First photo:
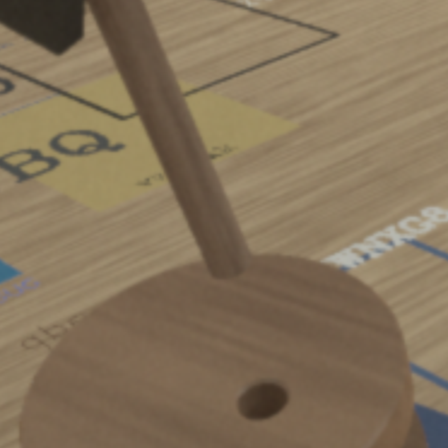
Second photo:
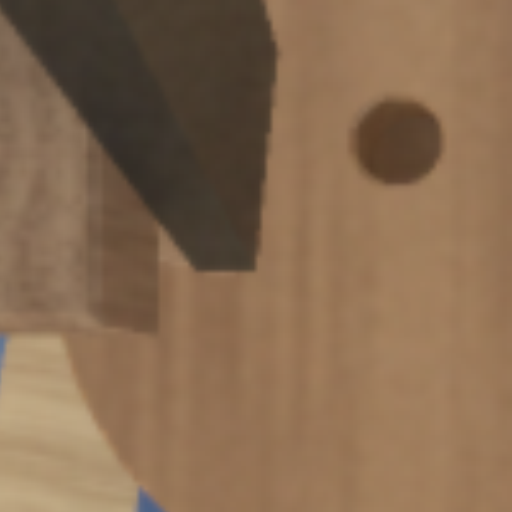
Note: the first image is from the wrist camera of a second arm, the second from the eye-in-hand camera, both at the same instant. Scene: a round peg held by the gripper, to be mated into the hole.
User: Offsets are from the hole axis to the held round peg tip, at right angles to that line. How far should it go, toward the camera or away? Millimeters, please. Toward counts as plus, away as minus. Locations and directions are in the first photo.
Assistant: +12 mm
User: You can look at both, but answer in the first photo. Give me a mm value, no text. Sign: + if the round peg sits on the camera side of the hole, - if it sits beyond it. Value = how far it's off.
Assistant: -12
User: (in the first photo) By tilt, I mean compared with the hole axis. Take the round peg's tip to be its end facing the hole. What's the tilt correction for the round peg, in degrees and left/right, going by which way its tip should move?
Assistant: 5.4° left
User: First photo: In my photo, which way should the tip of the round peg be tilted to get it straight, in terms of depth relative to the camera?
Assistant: Away from the camera
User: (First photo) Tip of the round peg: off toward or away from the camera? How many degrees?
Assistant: Toward, 2.4°
